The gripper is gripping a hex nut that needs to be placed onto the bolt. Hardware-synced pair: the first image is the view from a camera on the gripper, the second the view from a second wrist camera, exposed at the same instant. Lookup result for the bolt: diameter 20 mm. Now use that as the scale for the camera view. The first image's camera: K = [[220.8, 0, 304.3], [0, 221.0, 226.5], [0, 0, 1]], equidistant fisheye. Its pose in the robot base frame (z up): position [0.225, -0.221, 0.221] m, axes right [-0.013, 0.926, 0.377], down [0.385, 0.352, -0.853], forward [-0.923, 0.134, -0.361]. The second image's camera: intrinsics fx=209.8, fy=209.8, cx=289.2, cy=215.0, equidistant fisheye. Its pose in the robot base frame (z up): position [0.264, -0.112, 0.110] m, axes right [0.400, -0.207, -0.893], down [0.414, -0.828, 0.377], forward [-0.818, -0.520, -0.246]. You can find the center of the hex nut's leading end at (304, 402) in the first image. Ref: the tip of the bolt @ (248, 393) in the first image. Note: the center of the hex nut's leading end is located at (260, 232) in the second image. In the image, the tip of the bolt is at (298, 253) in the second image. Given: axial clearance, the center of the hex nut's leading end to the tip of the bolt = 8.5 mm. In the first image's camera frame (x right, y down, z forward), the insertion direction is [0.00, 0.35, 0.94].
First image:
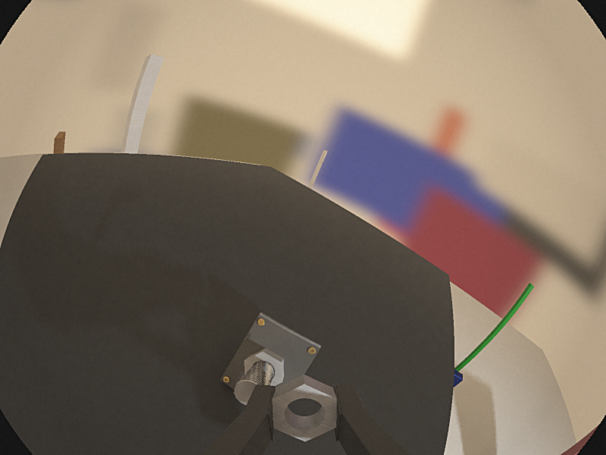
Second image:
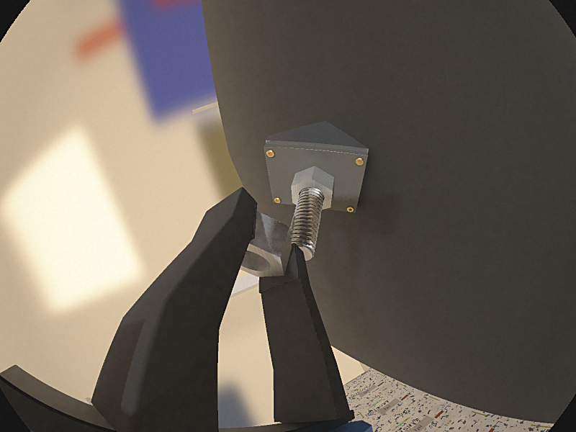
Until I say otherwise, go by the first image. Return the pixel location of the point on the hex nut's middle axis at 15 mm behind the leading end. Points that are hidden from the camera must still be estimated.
(304, 413)
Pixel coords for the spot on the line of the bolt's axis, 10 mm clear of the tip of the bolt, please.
(244, 399)
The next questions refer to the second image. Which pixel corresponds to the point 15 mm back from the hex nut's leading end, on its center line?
(251, 257)
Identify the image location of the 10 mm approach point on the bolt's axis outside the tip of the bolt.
(295, 267)
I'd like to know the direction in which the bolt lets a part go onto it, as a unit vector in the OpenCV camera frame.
[0.22, -0.75, 0.62]
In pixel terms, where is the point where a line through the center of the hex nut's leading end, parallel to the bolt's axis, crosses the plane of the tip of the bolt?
(265, 220)
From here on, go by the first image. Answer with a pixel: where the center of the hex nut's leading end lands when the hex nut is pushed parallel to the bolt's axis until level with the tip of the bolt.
(304, 396)
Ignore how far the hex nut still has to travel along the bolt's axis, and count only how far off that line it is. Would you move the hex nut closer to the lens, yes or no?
No
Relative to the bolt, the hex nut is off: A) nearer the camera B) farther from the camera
A
